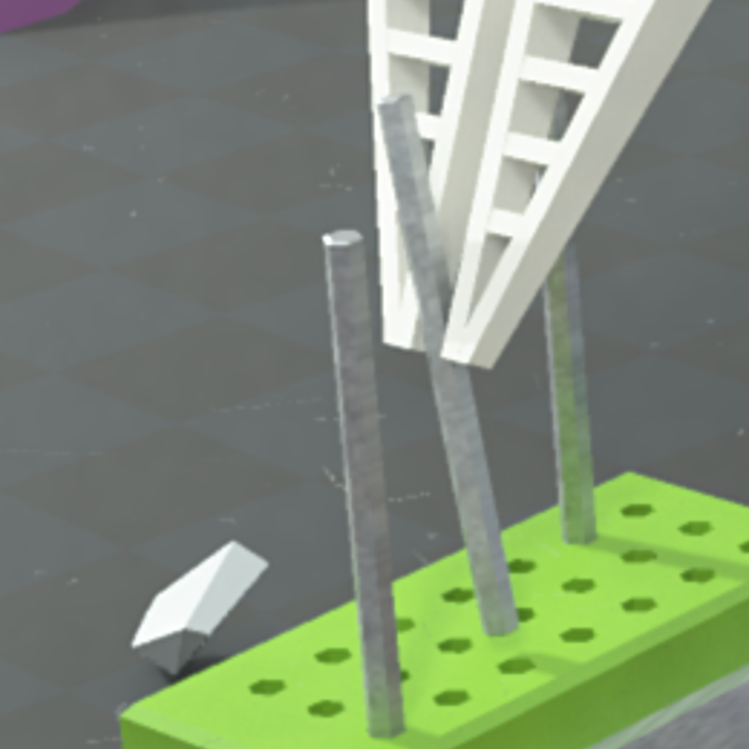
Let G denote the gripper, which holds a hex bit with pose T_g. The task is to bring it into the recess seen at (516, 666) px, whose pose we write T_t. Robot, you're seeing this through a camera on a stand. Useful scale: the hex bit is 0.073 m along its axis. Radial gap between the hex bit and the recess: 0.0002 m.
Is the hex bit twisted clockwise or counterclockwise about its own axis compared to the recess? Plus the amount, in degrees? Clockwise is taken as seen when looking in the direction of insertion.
Hard to tell from this view: probably between 5° clockwise and 30° counterclockwise. I'd look again from closer, or from another side.
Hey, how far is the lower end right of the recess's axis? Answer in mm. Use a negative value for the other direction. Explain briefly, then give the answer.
Lower end at (501, 631), recess at (516, 666)
Gap along the axis ≈ 2.9 mm
Pushed straight in, it lands at (503, 652)
Its miss has a component of 11.6 px left
Scale that way ≈ 7.6 px/mm
Offset = 11.6 / 7.6 = 1.5 mm
So: -1.5
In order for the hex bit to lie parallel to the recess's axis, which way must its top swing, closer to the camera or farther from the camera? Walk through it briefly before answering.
If it were straight, the hex bit would be seen about 66° from end-on
It's seen about 74° from end-on
Its top leans 74 - 66 = 8° farther from the camera, so its lower end points closer to the camera
So: Closer
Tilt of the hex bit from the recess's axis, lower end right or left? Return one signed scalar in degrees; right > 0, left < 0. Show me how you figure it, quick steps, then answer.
Lower end at (501, 631)
50 mm back along its center line: (428, 267)
If it were straight, that would be at (473, 275)
The difference has a component of 44.8 px left
At about 7.7 px/mm, that's 44.8 / 7.7 = 5.8 mm
Its top leans asin(5.8 / 50) = 7° that way, so its lower end points right
So: 7
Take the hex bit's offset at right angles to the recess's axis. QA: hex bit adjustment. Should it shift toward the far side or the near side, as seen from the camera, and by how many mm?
Near side, 4.7 mm
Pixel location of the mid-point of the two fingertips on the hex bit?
(437, 355)
